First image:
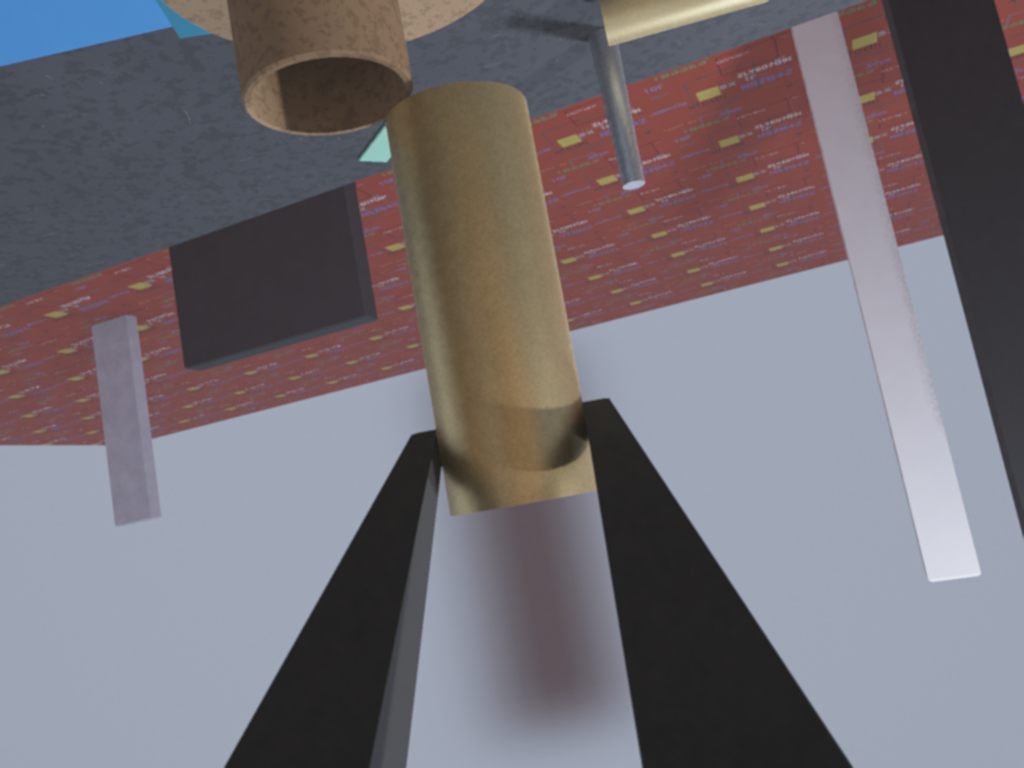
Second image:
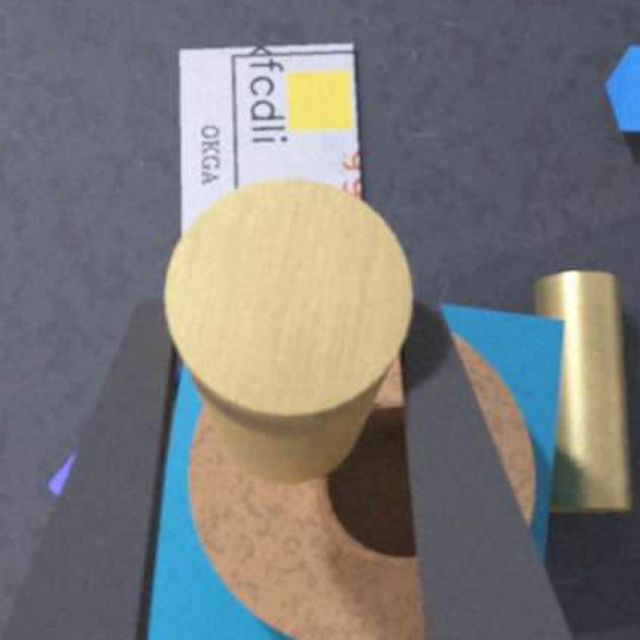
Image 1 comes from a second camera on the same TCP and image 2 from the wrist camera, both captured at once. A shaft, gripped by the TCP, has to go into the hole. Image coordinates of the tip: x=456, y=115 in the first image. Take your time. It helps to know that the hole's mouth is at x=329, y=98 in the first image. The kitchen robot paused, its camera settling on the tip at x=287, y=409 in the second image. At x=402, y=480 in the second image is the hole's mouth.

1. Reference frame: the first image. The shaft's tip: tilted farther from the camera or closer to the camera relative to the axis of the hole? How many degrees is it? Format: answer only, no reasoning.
closer, 1 degree
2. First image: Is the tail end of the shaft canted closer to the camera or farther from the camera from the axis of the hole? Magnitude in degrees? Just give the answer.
farther, 1 degree
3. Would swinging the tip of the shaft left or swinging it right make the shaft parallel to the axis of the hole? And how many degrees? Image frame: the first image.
0 degrees
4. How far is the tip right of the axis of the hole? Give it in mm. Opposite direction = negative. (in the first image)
22.1
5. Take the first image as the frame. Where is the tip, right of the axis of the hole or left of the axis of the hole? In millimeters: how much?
right, 22.1 mm
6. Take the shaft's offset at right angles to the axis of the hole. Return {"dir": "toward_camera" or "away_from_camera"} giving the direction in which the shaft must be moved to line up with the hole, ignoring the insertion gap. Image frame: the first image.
{"dir": "toward_camera"}
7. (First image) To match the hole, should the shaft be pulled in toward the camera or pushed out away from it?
Pulled in
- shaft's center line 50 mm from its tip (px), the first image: x=502, y=376
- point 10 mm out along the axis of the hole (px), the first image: x=338, y=151
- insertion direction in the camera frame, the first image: [-0.18, -0.97, 0.14]
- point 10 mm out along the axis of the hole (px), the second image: x=408, y=475
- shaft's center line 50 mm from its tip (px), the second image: x=288, y=343
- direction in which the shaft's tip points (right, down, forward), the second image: [0.00, 0.22, 0.97]
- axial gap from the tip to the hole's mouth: 2.6 mm
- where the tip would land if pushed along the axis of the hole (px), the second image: x=288, y=411
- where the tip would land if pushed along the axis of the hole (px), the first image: x=454, y=103
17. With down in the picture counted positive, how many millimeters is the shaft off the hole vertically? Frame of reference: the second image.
-12.4 mm
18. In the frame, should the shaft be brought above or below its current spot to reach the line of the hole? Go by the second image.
Below
